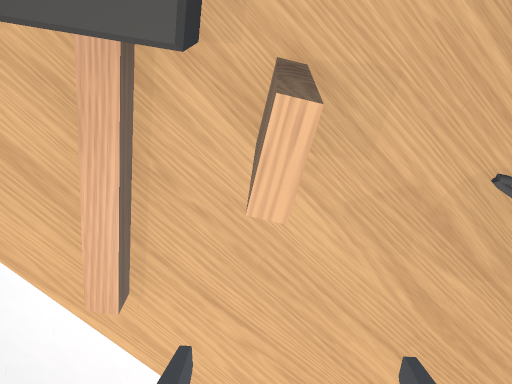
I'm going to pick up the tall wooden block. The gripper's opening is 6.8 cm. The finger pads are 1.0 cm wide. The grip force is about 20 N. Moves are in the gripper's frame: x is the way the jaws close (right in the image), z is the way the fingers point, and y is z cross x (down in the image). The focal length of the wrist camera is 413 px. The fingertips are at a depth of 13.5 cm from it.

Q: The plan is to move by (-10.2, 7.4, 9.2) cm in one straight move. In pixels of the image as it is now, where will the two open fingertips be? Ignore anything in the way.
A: (62, 316) and (171, 321)

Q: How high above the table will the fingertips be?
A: 3.4 cm

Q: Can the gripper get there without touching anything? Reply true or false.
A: true
